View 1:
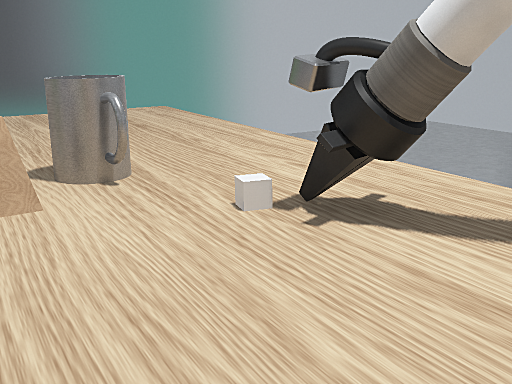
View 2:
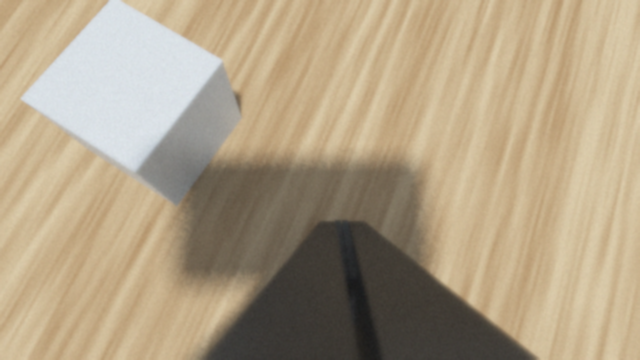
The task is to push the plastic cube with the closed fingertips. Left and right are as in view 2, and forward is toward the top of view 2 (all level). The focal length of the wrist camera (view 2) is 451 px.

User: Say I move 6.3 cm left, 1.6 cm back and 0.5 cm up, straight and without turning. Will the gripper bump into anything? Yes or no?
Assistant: No
